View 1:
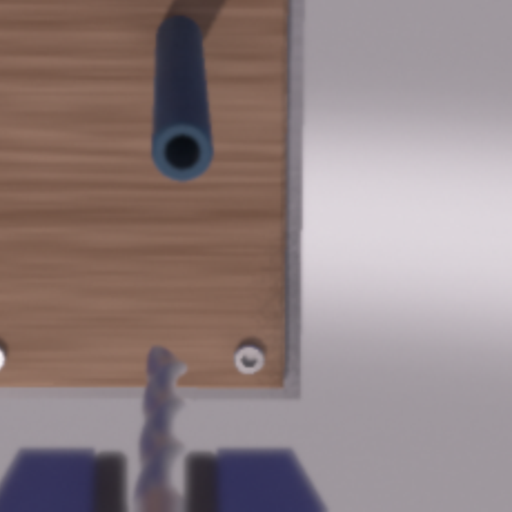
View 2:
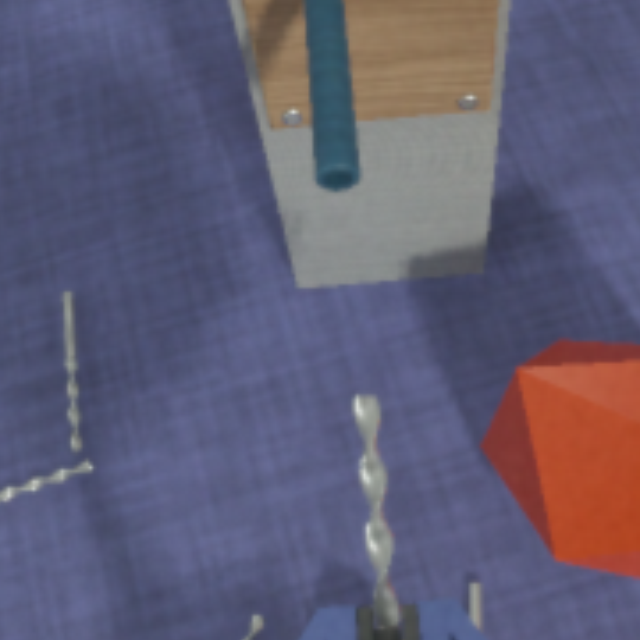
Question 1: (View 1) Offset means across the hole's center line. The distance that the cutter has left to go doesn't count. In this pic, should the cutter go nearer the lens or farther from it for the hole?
Nearer
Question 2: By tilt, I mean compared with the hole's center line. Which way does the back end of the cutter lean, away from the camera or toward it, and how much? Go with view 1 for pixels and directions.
Toward the camera, 7 degrees.
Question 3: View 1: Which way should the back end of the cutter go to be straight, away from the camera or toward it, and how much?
Away from the camera, 7 degrees.
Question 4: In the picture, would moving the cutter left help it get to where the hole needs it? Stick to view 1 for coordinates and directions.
No
